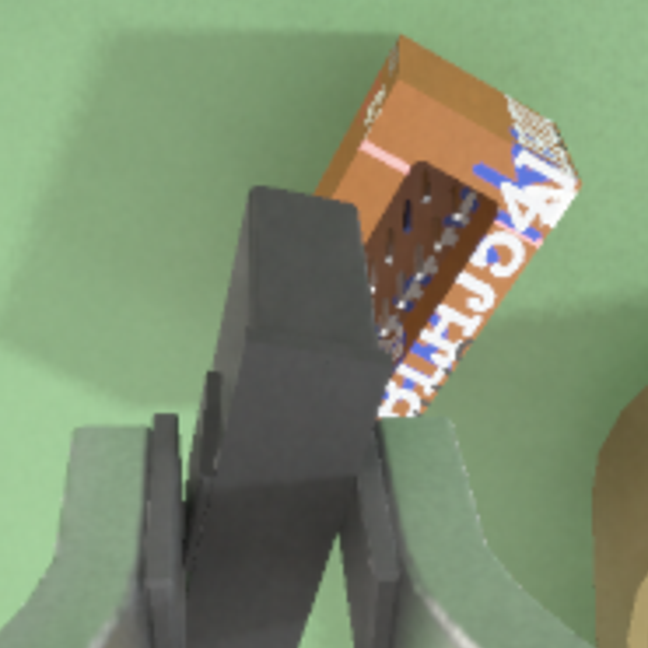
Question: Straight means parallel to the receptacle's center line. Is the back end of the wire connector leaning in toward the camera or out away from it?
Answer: away

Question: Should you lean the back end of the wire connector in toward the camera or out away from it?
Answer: toward

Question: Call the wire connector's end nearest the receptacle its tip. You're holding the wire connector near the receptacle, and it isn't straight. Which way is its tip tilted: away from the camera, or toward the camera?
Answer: toward

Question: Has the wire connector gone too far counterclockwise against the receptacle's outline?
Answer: Yes

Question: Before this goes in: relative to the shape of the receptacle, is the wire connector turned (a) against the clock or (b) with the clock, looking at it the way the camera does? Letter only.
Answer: a

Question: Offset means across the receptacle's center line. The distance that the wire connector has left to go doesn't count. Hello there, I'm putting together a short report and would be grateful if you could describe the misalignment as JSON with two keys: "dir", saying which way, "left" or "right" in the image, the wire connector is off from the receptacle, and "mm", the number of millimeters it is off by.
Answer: {"dir": "left", "mm": 11.8}

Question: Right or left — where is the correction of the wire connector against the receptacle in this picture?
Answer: Right

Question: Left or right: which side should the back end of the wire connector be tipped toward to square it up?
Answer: Left

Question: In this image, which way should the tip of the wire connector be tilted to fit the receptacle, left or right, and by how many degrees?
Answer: Right, 7 degrees

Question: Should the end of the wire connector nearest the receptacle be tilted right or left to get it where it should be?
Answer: right

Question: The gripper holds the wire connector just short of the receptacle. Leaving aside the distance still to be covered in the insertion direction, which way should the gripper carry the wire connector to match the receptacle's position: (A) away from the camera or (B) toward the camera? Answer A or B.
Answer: A

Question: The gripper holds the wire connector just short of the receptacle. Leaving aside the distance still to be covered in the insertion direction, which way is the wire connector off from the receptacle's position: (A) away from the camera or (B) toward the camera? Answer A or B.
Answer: B

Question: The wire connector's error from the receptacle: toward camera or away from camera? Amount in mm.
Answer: Toward camera, 2.3 mm.

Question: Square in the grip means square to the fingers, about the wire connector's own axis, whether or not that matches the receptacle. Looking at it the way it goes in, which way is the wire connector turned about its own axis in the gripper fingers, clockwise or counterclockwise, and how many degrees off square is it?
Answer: 12° clockwise
